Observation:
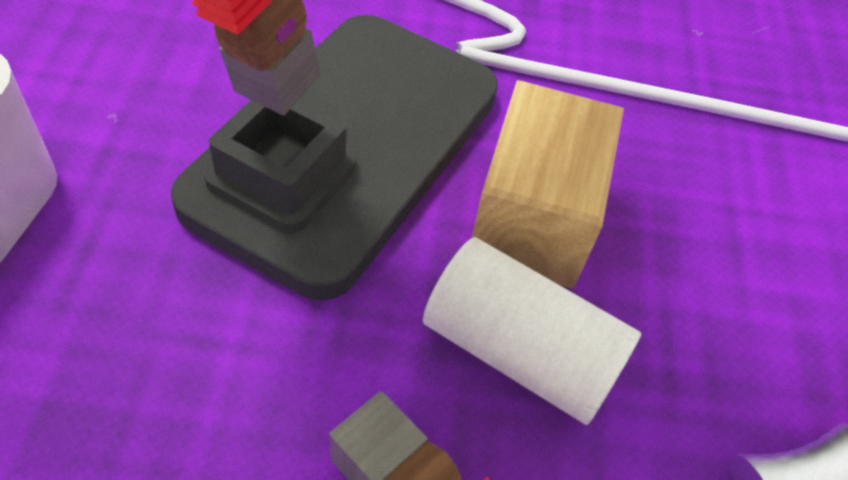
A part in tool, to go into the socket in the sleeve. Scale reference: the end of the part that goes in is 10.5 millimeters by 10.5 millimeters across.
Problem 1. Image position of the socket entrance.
[278, 132]

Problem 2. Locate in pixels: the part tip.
[278, 85]

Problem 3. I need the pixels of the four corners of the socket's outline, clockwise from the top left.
[230, 138], [271, 99], [325, 127], [285, 167]

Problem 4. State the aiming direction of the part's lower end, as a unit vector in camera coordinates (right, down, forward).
[0.03, 0.52, 0.85]

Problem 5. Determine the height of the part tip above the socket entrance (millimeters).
10.4

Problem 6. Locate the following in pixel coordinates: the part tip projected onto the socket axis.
[274, 90]

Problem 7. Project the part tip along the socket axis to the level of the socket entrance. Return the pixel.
[281, 127]

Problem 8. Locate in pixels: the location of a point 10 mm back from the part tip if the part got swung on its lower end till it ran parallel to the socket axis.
[274, 38]

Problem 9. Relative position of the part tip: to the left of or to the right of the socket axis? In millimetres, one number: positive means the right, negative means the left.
0.6

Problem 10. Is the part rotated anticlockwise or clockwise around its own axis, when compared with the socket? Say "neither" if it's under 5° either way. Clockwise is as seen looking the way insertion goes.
neither

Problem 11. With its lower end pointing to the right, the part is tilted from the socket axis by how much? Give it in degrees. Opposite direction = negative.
7.3

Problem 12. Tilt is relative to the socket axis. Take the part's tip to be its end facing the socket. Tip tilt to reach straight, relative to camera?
3.1° toward the camera.

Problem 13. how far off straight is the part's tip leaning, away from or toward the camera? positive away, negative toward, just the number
+3.1°

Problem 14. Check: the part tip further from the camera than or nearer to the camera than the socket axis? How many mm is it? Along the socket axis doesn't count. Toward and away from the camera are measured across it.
1.3 mm further

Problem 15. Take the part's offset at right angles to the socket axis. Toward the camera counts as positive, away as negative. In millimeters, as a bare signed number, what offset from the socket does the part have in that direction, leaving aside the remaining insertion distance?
-1.3

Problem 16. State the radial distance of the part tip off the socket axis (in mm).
1.4
